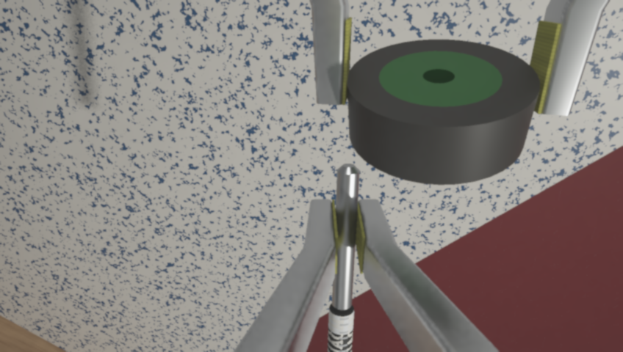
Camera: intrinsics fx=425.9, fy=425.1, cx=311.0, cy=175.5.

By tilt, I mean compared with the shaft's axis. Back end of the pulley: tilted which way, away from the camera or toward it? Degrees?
Toward the camera, 19°
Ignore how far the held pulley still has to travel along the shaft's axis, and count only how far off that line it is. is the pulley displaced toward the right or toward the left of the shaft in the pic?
toward the right
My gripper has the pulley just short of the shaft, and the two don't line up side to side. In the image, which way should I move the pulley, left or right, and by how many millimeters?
Left, 26.8 mm
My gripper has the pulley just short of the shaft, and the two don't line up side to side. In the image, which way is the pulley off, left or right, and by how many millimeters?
Right, 26.8 mm
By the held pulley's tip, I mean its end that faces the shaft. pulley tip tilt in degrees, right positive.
2
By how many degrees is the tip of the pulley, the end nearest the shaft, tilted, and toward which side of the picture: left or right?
2° to the right
